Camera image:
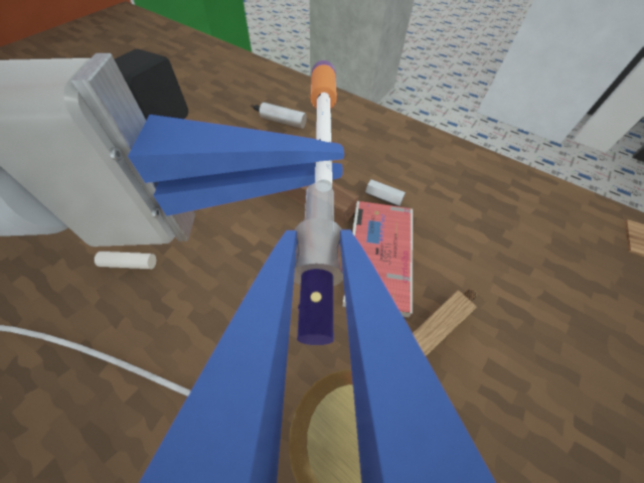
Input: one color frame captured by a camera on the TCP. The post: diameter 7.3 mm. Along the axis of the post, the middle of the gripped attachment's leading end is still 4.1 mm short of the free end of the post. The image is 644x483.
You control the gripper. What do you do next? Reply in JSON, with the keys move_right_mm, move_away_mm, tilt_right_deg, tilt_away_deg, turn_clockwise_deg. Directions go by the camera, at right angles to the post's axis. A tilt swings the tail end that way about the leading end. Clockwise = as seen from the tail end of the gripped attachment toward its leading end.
{"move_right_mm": 1.6, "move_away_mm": 0.3, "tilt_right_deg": 1, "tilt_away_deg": -1, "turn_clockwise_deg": 0}

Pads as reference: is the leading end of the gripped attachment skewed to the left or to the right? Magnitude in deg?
right, 2°
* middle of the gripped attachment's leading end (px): [319, 191]
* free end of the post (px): [323, 185]
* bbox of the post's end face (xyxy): [315, 179, 332, 191]
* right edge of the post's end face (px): [332, 185]
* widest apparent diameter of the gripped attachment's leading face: 27 px
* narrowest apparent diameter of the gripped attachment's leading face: 19 px
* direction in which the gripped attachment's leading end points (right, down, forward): [0.02, -0.82, 0.57]
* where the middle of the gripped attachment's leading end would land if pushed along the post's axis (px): [319, 185]
